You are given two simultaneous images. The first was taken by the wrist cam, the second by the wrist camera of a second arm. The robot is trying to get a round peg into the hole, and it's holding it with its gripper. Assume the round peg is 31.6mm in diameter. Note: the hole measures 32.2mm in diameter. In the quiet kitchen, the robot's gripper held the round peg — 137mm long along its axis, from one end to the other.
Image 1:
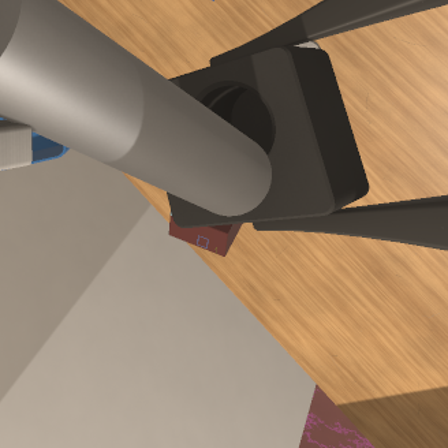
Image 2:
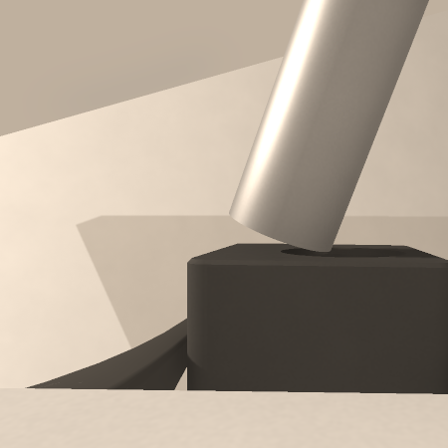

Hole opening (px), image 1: (228, 126)
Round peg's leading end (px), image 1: (229, 174)
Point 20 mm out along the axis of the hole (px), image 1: (203, 129)
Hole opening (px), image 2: (343, 251)
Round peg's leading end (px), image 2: (280, 230)
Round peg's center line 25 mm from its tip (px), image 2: (311, 149)
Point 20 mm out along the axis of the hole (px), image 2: (344, 182)
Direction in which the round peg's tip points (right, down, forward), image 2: [-0.36, 0.92, 0.16]
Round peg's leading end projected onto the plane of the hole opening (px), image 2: (280, 250)
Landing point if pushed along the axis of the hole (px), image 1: (236, 172)
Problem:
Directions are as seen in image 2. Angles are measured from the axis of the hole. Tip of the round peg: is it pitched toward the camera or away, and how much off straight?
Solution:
Away, 7°
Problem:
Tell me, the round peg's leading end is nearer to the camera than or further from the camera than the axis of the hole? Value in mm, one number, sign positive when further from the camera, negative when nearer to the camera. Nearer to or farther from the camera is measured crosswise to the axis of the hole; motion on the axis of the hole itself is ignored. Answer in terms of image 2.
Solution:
2
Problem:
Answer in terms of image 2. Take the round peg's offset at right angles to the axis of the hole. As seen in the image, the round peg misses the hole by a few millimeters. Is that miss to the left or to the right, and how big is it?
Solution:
To the left, 18 mm
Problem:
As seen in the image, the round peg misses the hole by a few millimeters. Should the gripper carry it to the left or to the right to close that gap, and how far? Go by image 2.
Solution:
To the right, 18 mm
